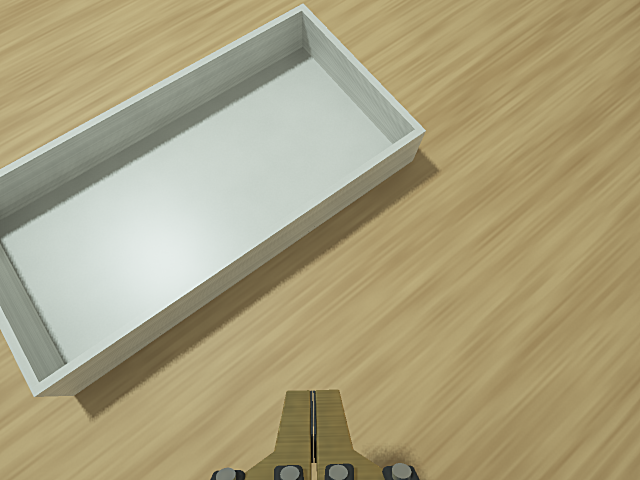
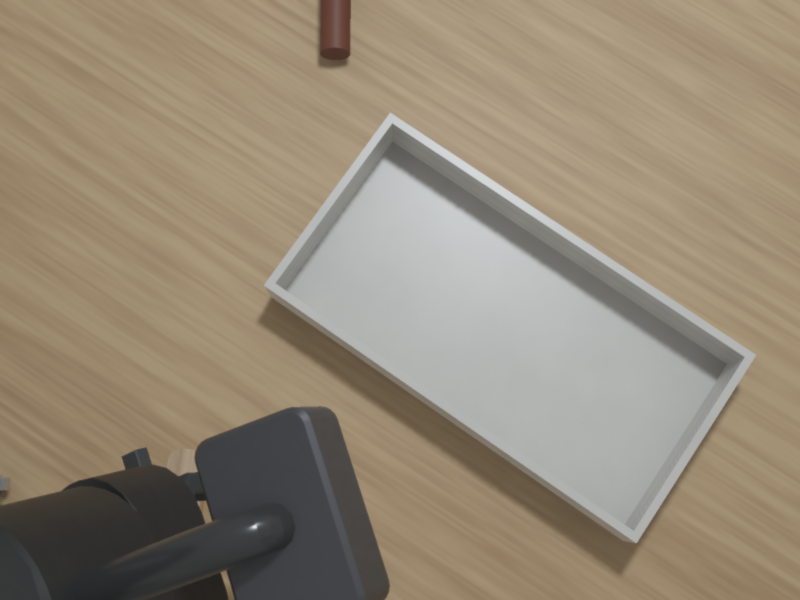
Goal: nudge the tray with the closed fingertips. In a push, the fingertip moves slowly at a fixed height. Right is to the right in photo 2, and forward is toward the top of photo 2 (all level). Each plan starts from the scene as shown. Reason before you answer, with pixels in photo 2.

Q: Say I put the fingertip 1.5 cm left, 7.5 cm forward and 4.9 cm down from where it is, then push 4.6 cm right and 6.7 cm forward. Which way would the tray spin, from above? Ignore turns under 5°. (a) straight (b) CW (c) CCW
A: Center of mass: [504, 326]
Path: [305, 355] to [399, 224]
Looking along the push, its line passes 7.2 cm left of the center of mass.
Pushing on the left turns it clockwise.
Answer: b

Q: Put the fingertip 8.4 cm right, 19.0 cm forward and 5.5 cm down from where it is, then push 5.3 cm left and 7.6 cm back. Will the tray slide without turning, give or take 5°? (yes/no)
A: Center of mass: [504, 326]
Path: [501, 136] to [399, 280]
Looking along the push, its line passes 5.6 cm right of the center of mass.
Pushing on the right turns it counterclockwise.
Answer: no

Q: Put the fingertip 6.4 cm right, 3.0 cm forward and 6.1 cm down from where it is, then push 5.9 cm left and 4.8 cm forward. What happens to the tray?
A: Center of mass: [504, 326]
Path: [465, 450] to [347, 353]
Looking along the push, its line passes 6.1 cm left of the center of mass.
The fingertip meets that side 85° from head-on, so it slides along it, and the force ends up near the center of mass.
Answer: It slides along with almost no turn.

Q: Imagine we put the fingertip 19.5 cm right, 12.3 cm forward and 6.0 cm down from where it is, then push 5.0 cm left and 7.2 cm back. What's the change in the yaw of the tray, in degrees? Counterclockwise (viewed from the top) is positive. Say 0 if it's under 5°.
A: Center of mass: [504, 326]
Path: [720, 266] to [628, 407]
Looking along the push, its line passes 7.3 cm left of the center of mass.
Pushing on the left turns it clockwise.
Answer: -31

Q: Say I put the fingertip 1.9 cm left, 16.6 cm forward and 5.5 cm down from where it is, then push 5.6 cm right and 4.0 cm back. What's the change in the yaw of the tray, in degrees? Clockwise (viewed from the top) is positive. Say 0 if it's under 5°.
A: Center of mass: [504, 326]
Path: [300, 182] to [410, 258]
The line of the push goes through the center of mass.
That leaves almost no lever to turn it.
Answer: 0
